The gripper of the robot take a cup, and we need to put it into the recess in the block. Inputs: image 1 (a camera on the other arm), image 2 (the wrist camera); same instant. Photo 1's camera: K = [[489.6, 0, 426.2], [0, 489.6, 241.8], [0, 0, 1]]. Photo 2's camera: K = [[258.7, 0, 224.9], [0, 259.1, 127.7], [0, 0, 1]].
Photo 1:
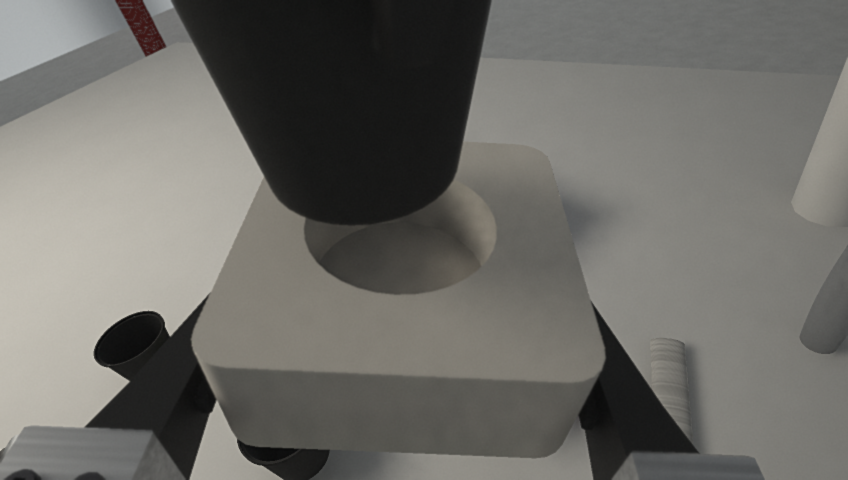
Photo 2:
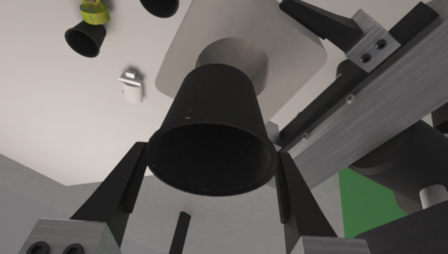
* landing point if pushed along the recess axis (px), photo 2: (219,81)
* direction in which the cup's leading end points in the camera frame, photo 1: [0.03, 0.71, 0.71]
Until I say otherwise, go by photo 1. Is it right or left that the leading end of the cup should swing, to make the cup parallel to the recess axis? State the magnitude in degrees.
4.4° left
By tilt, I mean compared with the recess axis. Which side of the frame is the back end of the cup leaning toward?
Left
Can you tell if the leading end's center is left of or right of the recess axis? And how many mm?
6.7 mm left
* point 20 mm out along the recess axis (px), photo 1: (403,128)
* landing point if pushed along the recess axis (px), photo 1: (366,209)
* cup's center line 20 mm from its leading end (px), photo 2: (214,127)
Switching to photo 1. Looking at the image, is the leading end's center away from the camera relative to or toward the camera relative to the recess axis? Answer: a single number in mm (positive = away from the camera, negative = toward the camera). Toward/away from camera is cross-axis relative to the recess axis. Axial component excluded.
4.1
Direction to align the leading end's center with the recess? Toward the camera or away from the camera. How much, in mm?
4.1 mm toward
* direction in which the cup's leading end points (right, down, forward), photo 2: [0.04, -0.75, 0.66]
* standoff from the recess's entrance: 11.1 mm
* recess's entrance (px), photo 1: (401,222)
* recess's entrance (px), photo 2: (232,73)
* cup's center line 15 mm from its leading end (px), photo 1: (353,82)
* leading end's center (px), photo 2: (217,94)
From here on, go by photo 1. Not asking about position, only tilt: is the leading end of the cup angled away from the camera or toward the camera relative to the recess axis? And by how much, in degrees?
1.9° away
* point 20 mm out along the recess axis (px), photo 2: (232,99)
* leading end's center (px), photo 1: (364,161)
